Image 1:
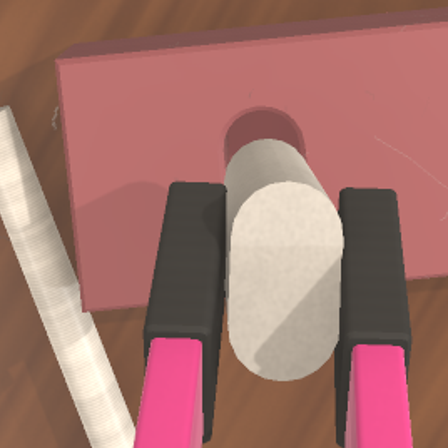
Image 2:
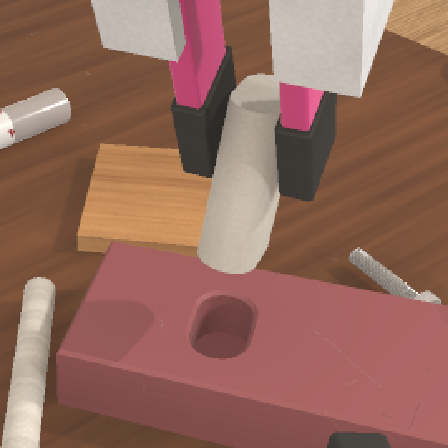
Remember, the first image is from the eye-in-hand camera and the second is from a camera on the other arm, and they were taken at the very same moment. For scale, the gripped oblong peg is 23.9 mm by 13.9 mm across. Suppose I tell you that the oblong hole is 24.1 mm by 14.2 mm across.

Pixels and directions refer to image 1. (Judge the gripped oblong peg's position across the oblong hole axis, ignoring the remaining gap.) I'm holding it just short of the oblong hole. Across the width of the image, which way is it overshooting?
To the right.
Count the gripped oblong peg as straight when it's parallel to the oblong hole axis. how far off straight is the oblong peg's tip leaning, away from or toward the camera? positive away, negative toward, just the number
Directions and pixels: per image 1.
+8°
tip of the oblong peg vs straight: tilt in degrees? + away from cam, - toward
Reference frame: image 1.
+8°
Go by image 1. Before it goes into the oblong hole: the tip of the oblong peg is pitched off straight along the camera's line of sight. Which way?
Away from the lens
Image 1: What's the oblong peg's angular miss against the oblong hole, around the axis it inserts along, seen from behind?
8 degrees clockwise
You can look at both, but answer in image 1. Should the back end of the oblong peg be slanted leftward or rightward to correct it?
It should be slanted leftward.
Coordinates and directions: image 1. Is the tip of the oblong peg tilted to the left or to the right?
The tip is tilted to the left.
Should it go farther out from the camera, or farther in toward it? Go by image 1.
Farther out from the camera, 1.1 mm.
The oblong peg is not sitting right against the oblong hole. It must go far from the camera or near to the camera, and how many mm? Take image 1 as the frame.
Far from the camera, by 1.1 mm.
